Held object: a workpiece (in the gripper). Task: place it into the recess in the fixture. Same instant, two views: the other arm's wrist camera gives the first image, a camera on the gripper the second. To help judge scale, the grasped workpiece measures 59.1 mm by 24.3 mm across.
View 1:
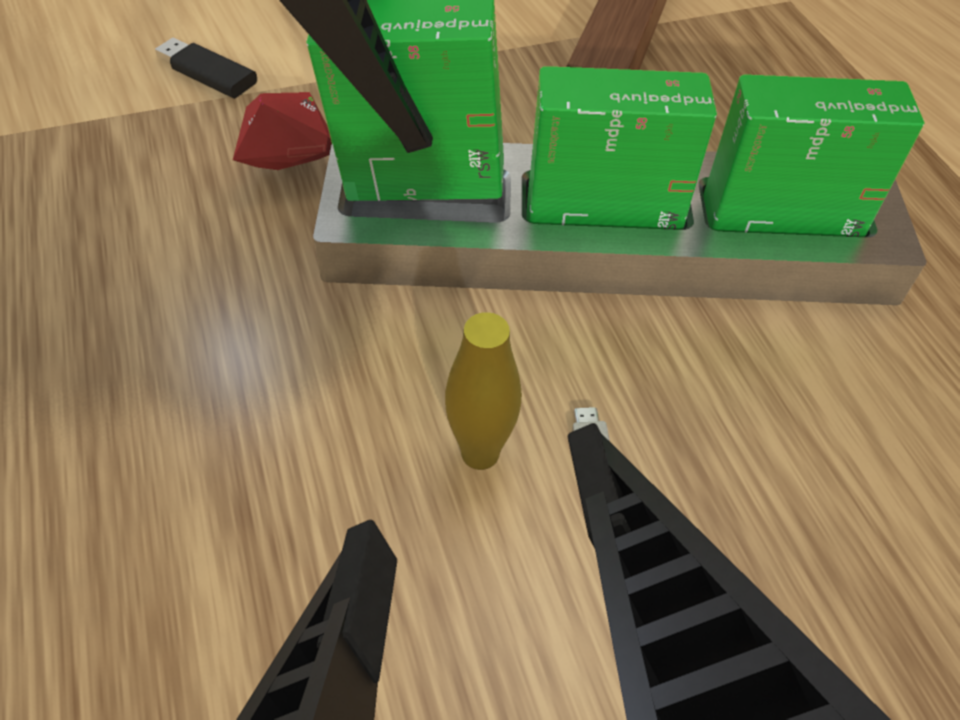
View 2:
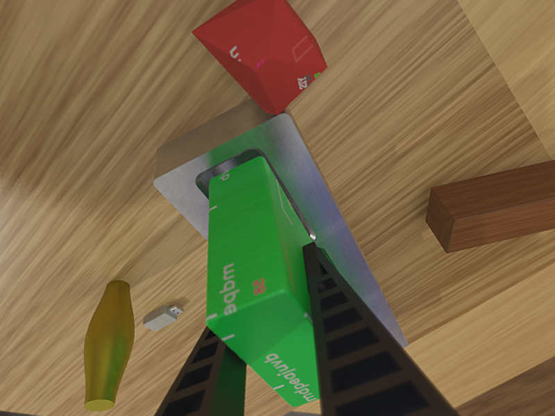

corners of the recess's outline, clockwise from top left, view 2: (197, 179), (256, 149), (313, 239), (265, 260)
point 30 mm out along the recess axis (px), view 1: (424, 128)
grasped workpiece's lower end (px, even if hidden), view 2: (267, 217)
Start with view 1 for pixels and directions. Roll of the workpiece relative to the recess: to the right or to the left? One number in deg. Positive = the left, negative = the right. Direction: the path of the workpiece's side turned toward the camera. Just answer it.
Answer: +1
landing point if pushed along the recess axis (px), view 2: (265, 210)
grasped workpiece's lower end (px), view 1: (426, 178)
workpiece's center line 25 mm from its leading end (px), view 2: (273, 258)
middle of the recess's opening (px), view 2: (261, 212)
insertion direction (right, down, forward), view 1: [-0.03, 0.60, 0.80]
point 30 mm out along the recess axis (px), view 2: (272, 264)
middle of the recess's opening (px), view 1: (425, 191)
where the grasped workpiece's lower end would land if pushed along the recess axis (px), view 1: (426, 187)
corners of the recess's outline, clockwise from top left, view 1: (350, 165), (506, 171), (505, 219), (341, 212)
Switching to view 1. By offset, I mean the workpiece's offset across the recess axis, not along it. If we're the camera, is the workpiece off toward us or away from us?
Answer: away from us
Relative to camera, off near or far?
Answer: Far
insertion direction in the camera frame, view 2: [-0.17, -0.67, 0.73]
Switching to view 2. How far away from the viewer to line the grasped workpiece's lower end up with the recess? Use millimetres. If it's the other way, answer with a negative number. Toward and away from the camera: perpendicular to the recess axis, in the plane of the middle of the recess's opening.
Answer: +1
